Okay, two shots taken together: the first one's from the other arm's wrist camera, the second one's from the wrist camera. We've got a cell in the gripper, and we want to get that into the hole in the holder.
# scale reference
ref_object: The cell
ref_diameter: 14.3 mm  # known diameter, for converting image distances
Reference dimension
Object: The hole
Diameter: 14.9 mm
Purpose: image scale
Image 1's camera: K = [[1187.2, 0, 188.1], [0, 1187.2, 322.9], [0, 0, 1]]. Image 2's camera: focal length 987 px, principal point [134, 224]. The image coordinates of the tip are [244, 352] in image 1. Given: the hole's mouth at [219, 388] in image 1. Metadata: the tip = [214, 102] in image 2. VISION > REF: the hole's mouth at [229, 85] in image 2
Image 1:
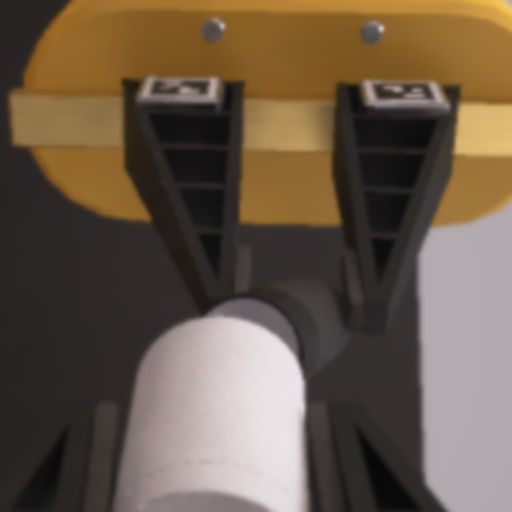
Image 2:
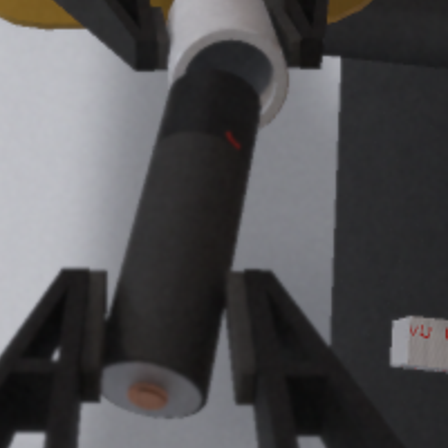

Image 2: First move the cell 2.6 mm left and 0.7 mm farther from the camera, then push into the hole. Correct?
No. That move goes the wrong way. Tilt the cell's back end 15.7° right and 21.4° closer to the camera, pivoting on its tip. Move the cell 2.6 mm right and 0.7 mm farther from the camera. Then push it straight in.
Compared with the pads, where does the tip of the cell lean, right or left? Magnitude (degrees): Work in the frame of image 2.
11.1° right
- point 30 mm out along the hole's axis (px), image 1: [228, 271]
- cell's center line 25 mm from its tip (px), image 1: [280, 334]
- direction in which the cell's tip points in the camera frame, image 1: [-0.25, 0.08, -0.97]
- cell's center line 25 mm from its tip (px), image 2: [185, 230]
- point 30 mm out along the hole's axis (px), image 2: [244, 164]
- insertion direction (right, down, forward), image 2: [0.02, -0.47, 0.88]
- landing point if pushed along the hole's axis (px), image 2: [212, 84]
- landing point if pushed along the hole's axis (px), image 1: [243, 388]
